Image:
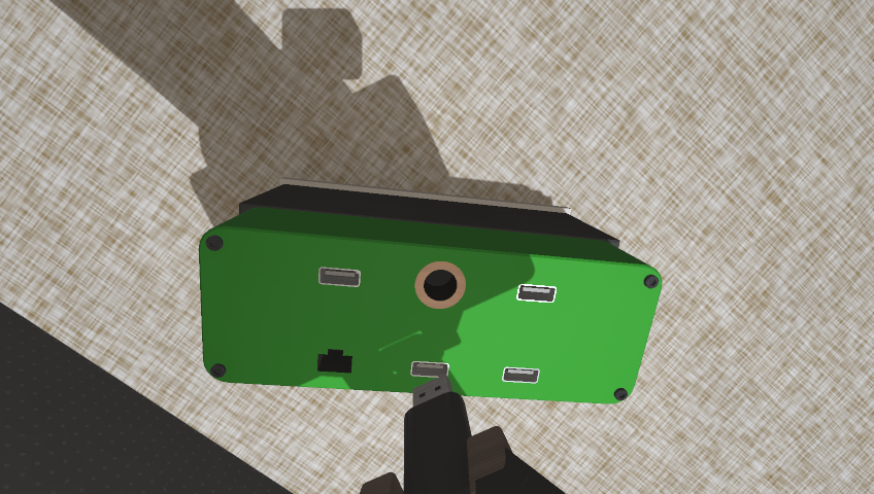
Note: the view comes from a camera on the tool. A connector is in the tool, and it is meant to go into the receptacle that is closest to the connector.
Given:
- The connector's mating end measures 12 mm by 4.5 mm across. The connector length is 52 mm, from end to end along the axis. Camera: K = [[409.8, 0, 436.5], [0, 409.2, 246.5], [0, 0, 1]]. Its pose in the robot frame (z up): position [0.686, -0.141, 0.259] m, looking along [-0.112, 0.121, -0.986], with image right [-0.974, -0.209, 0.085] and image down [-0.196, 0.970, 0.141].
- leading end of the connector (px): [432, 386]
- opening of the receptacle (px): [429, 369]
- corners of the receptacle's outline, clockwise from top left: [413, 362], [448, 364], [446, 376], [411, 374]
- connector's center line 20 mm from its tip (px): [436, 429]
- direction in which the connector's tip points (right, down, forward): [-0.07, -0.27, 0.96]
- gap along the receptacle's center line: 14.8 mm
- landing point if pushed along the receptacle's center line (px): [429, 361]
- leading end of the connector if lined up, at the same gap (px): [432, 395]

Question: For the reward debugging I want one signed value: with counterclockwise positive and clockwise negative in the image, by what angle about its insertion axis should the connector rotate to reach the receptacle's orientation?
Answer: -31.5°

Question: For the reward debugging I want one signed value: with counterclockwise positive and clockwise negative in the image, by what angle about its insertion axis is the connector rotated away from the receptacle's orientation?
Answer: 31.5°

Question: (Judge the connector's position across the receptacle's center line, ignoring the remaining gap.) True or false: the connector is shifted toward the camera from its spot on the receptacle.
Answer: True

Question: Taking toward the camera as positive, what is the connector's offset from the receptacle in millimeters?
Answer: 3.3 mm

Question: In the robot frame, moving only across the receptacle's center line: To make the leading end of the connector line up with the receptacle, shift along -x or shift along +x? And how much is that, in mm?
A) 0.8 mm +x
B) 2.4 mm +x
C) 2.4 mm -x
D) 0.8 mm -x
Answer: D

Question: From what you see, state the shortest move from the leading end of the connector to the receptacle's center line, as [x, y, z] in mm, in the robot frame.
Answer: [-0.8, 3.2, -0.4]

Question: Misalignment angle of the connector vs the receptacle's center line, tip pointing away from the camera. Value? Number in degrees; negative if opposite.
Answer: 0.0

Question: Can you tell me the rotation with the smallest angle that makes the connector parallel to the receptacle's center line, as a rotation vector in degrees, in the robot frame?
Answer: [0, 0, 0]
